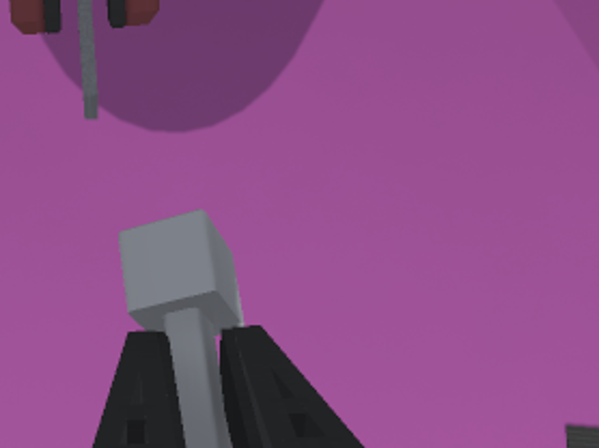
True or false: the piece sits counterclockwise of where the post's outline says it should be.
True.

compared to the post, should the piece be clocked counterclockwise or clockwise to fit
clockwise

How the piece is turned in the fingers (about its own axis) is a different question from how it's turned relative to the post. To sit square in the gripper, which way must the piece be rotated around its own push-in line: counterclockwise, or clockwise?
It must be rotated clockwise, by 20 degrees.

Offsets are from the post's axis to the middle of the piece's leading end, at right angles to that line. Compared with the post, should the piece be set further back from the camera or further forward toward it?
Further back

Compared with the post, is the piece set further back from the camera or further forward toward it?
Further forward

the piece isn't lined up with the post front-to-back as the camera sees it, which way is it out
forward, toward the camera

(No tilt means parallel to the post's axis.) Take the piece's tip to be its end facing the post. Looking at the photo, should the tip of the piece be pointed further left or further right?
It should be pointed further right.

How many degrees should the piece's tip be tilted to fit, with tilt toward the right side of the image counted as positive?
3°

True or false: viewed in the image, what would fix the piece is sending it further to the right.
False

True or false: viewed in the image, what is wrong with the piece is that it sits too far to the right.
True

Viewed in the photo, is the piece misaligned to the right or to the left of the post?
Right
